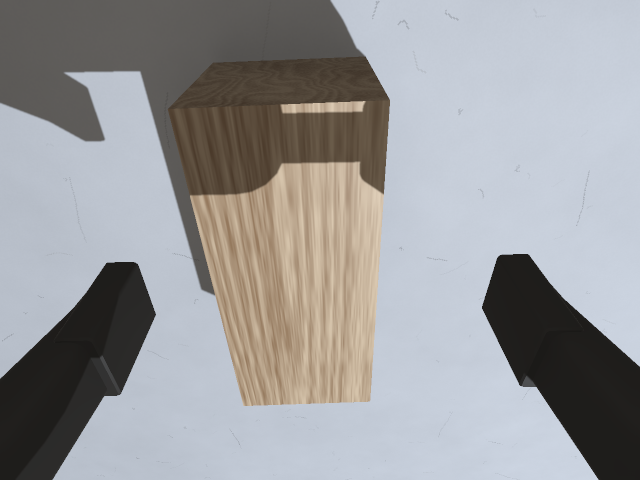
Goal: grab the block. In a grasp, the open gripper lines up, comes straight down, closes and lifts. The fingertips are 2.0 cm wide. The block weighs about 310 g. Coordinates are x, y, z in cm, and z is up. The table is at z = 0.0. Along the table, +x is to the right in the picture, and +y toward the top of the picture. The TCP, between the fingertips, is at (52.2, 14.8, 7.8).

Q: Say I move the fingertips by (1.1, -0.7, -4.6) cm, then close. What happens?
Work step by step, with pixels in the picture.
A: Open fingertips: (217, 226) and (470, 221)
Their height above the table: 3.2 cm
Way in: clear.
The fingers overlap it by 2.9 cm from their tips.
Width at the pads: 6.1 cm
Once gripped, the pads press on it head-on.
Weight: about 310 g
Center of mass: (298, 247), 1.3 cm horizontally from the middle of where it's gripped
The pads can hold that.
Answer: It's held firmly, and lifts cleanly.

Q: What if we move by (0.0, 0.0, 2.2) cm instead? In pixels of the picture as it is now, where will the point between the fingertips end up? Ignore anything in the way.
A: (319, 342)

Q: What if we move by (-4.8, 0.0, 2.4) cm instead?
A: (135, 350)

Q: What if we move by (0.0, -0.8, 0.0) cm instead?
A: (318, 305)

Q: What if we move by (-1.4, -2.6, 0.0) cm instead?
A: (278, 341)
